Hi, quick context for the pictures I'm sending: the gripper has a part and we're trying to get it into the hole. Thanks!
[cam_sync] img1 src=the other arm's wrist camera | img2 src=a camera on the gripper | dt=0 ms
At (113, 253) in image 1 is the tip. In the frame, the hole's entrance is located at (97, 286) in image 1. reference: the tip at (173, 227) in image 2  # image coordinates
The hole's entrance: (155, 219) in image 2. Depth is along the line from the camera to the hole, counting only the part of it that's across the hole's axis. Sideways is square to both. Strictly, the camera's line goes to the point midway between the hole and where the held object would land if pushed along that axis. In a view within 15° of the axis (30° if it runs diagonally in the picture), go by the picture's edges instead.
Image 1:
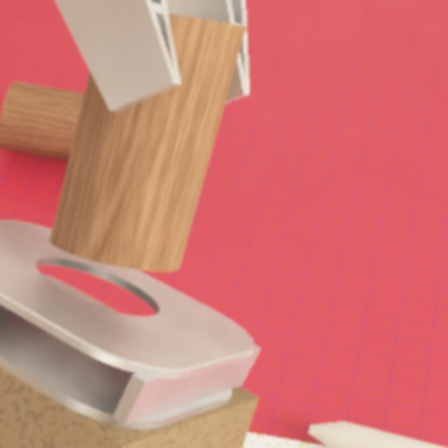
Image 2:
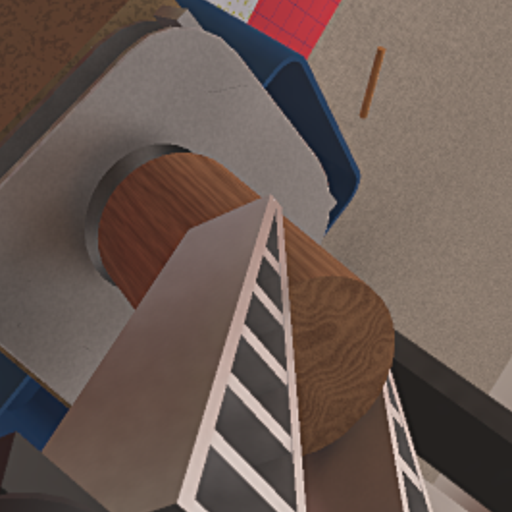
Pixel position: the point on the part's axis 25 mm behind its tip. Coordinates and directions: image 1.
(141, 144)
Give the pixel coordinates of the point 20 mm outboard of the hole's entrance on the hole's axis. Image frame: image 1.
(132, 206)
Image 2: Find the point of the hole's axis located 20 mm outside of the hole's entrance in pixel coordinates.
(208, 248)
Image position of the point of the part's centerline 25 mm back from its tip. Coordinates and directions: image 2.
(229, 285)
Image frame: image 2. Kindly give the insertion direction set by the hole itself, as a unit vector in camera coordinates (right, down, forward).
[-0.56, -0.19, 0.81]
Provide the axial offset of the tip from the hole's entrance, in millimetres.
8.3
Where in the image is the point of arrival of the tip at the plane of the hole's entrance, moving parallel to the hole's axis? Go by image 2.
(152, 216)
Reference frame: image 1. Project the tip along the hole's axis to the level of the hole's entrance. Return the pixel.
(99, 285)
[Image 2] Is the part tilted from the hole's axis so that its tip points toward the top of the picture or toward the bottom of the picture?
Up
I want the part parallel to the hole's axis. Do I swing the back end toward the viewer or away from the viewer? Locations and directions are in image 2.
Away
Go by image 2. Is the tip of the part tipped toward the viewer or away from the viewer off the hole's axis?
Away
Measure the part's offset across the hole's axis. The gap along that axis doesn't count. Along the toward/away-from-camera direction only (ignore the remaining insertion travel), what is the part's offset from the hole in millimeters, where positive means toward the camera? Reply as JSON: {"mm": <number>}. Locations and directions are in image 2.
{"mm": 1.0}
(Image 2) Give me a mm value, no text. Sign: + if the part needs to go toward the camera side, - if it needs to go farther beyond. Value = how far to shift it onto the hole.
-1.0
